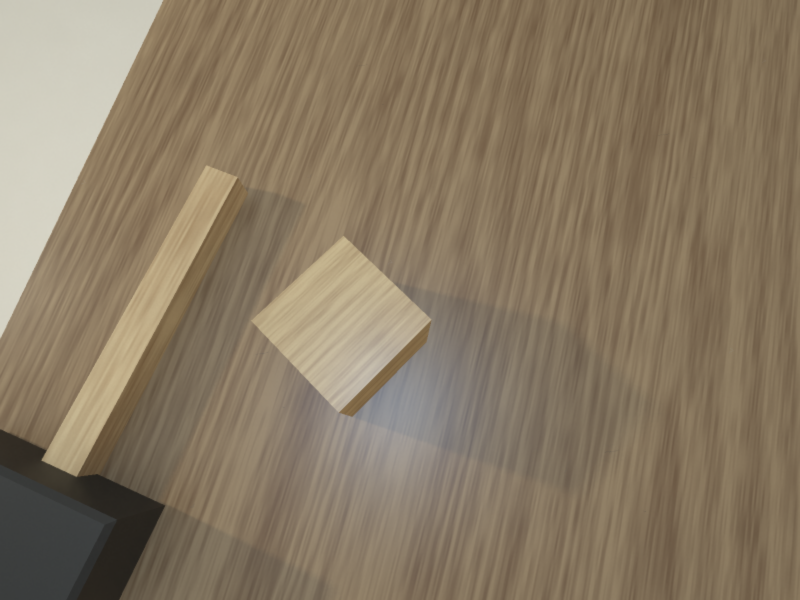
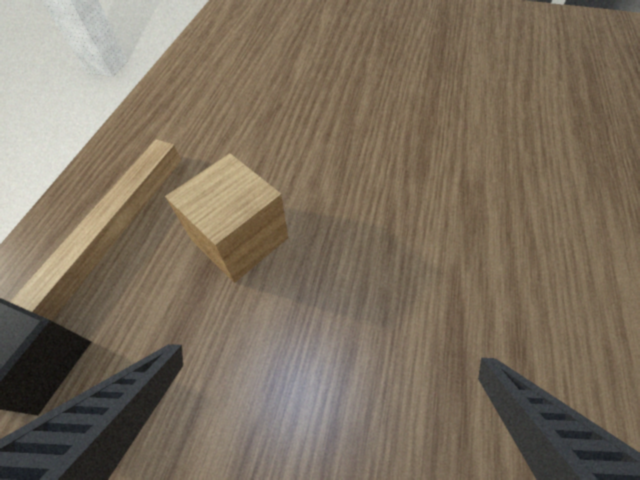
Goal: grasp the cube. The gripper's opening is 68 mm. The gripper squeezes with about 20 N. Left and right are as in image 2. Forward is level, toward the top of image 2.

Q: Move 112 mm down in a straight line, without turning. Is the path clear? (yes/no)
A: yes
